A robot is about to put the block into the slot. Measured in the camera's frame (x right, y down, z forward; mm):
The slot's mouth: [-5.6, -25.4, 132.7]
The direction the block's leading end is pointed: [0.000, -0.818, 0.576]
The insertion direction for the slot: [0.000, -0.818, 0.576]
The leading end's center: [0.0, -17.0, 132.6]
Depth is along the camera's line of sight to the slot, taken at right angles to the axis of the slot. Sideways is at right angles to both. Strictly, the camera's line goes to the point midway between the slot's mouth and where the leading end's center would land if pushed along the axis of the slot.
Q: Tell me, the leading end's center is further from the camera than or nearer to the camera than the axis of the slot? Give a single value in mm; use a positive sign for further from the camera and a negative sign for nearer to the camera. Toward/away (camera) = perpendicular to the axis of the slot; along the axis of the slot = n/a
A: +5
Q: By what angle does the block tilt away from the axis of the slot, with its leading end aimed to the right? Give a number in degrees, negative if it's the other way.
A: 0
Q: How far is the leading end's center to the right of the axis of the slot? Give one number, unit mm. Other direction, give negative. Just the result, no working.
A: +6
